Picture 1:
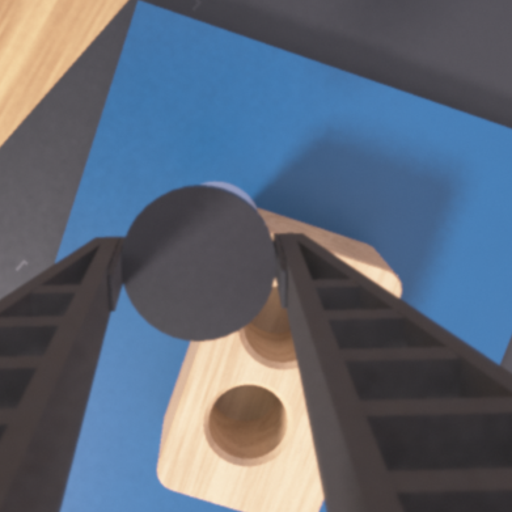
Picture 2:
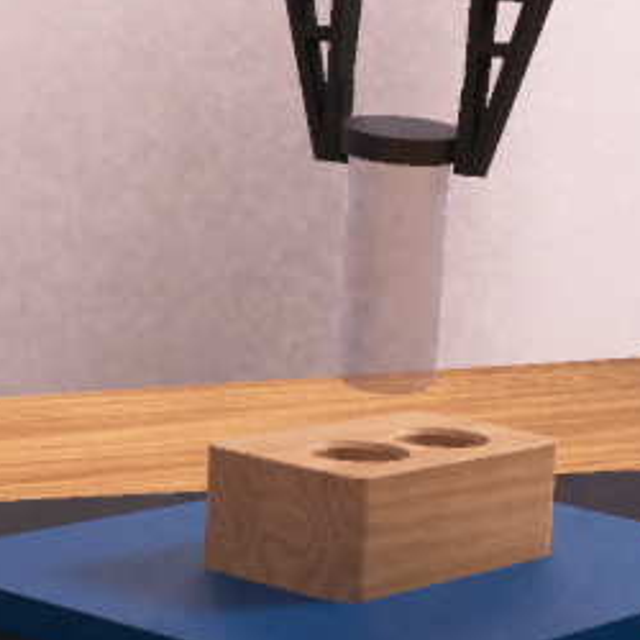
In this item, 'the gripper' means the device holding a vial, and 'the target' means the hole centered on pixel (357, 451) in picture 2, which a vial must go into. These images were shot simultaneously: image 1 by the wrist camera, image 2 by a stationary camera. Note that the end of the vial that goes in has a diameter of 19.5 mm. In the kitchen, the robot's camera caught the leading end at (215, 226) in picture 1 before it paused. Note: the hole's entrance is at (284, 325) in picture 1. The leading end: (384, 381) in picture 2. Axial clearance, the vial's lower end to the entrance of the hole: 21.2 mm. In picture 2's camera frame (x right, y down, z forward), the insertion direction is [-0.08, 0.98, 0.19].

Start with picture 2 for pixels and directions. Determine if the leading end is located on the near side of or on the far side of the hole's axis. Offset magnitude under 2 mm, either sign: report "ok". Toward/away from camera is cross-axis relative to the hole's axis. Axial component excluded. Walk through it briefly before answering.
Picture 2: leading end at (384, 381), hole at (357, 451)
Picture 1: leading end at (215, 226), hole at (284, 325)
Let g be the gap along the axis, d the offset away from picture 2's camera, and s the offset to the right in picture 2
s ≈ 4.9 mm
In picture 2 it looks 14.2 mm out along the axis: 0.98 g + 0.19 d = 14.2
In picture 1 it looks -23.9 mm out along the axis: 0.35 g + 0.93 d + 0.11 s = -23.9
Solving: g = 21.1 mm, d = -34.2 mm
Answer: near side
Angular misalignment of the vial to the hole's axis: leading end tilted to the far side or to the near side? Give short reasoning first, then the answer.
If it were straight, the vial would be seen about 80° from end-on
It's seen about 74° from end-on
Its rear end leans 80 - 74 = 6° to the near side, so its leading end points to the far side
Answer: far side
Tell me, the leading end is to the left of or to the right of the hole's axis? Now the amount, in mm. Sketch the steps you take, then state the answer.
Leading end at (384, 381), hole at (357, 451)
Gap along the axis ≈ 21.2 mm
Pushed straight in, it lands at (379, 485)
Its miss has a component of 23.9 px right
Scale that way ≈ 4.9 px/mm
Offset = 23.9 / 4.9 = 4.9 mm
Answer: right, 4.9 mm
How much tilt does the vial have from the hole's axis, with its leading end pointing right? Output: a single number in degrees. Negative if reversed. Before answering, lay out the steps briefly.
Leading end at (384, 381)
50 mm back along its center line: (402, 132)
If it were straight, that would be at (398, 128)
The difference has a component of 3.4 px right
At about 5.23 px/mm, that's 3.4 / 5.23 = 0.7 mm
Its rear end leans asin(0.7 / 50) = 1° that way, so its leading end points left
Answer: -1
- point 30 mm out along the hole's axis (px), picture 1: (297, 374)
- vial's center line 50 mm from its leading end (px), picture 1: (198, 263)
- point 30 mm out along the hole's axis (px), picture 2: (364, 311)
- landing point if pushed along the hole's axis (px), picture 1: (215, 207)
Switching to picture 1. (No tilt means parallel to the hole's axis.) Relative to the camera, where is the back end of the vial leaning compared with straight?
Toward the camera
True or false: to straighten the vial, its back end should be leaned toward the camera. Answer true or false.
false
